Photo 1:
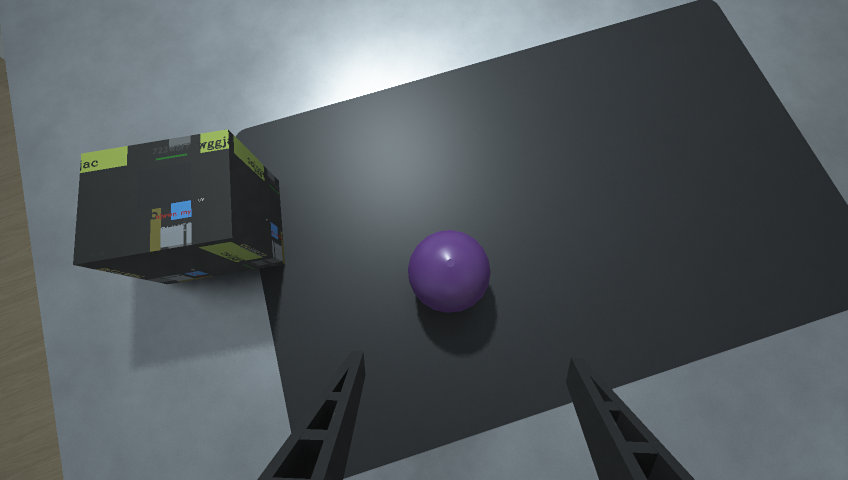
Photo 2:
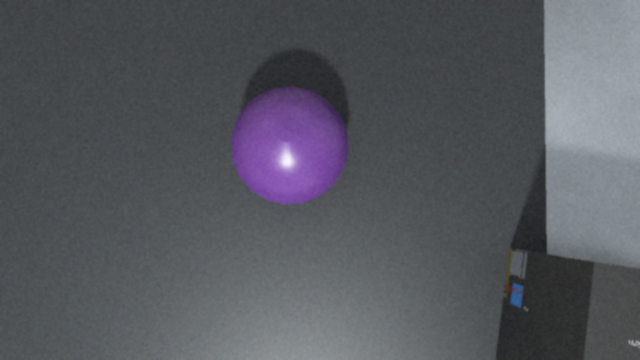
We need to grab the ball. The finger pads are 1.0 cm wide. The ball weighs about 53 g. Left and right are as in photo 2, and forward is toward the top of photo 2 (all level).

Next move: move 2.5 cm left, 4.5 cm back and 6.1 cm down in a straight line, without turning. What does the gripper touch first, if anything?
Nothing
